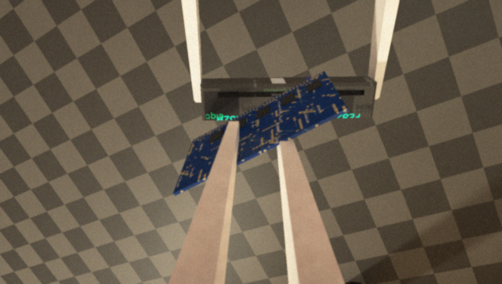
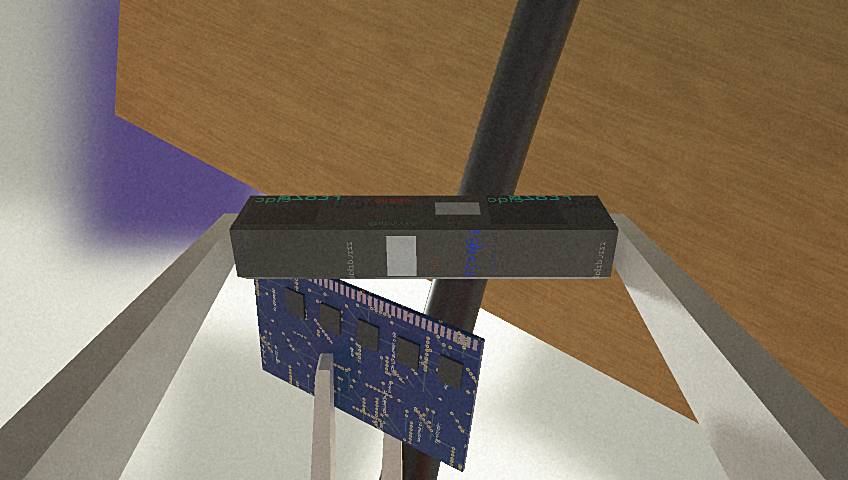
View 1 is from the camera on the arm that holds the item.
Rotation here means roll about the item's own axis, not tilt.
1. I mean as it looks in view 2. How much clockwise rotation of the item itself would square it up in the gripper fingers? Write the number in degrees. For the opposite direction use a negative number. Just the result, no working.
-30

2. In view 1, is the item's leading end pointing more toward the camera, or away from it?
away

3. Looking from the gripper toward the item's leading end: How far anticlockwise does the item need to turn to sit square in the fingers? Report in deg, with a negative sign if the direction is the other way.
-30
